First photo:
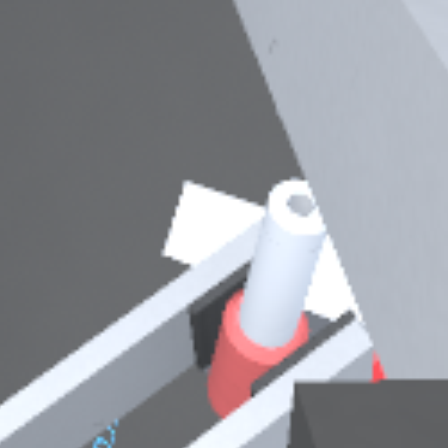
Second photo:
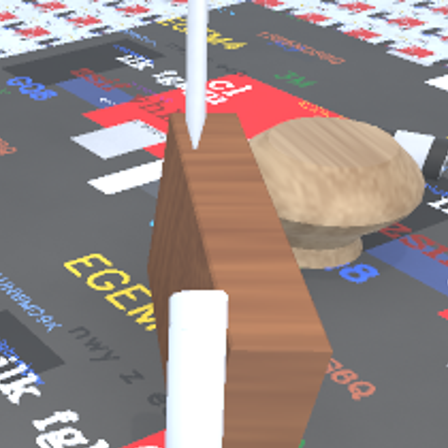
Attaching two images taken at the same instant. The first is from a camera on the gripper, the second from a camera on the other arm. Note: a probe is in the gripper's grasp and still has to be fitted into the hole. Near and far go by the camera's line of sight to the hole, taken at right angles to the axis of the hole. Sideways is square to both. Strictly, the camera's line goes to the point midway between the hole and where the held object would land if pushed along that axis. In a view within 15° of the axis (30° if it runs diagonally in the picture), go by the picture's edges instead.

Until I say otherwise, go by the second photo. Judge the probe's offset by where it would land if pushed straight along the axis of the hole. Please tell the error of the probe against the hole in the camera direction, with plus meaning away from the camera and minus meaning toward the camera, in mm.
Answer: -4.4 mm
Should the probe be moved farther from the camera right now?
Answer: Yes
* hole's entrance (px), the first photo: (301,204)
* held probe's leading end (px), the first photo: (280,115)
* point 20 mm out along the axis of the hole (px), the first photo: (337,77)
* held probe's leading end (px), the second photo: (195,149)
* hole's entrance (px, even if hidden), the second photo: (198,293)
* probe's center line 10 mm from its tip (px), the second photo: (196,49)
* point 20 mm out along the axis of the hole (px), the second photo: (205,111)
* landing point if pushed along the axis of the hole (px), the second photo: (190,288)
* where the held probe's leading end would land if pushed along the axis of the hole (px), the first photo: (257,206)
